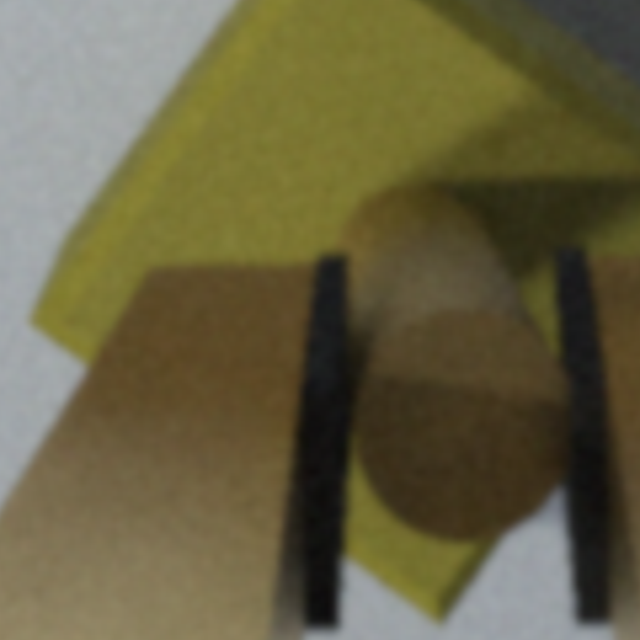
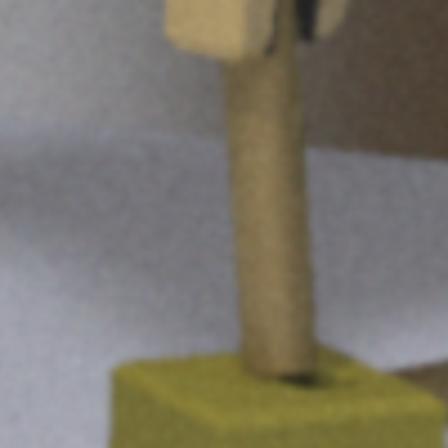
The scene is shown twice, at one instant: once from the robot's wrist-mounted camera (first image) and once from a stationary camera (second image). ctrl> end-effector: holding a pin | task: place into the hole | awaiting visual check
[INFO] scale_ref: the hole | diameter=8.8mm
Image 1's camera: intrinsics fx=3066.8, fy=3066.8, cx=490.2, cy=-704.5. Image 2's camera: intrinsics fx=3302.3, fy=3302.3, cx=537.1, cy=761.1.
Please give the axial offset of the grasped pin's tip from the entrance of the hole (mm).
0.6
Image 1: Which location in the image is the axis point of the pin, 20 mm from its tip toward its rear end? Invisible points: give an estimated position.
(429, 316)
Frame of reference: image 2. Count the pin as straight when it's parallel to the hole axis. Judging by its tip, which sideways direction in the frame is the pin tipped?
Right
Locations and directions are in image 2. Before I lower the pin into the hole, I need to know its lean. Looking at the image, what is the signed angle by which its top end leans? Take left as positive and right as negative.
5°
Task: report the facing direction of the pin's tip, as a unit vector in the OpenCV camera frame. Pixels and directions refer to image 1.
[-0.07, 0.19, 0.98]
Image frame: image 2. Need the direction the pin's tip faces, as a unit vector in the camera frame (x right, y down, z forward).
[0.04, 0.96, 0.28]
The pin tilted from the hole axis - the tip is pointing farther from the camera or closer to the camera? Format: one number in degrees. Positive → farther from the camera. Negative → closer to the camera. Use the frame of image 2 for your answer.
-4
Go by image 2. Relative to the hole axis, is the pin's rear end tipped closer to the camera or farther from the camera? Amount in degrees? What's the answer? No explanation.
4° farther
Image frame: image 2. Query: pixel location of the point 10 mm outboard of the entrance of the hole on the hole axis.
(322, 290)
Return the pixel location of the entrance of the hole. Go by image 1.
(416, 352)
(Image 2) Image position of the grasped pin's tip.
(280, 368)
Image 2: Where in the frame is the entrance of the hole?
(320, 379)
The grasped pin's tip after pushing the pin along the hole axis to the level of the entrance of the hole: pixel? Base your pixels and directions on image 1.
(411, 262)
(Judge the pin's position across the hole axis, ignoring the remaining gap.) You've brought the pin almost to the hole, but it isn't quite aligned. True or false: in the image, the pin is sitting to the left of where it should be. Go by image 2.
True
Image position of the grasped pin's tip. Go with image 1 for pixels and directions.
(412, 265)
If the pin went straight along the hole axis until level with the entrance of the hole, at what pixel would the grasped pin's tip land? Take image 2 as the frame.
(280, 374)
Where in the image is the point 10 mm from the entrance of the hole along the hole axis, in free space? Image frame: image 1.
(419, 405)
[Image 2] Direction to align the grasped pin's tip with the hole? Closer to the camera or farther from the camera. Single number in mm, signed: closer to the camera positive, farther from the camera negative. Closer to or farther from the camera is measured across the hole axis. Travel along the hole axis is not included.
1.8
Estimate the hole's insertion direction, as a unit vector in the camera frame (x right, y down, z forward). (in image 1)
[-0.04, 0.08, 1.00]
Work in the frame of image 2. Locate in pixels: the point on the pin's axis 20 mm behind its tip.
(268, 186)
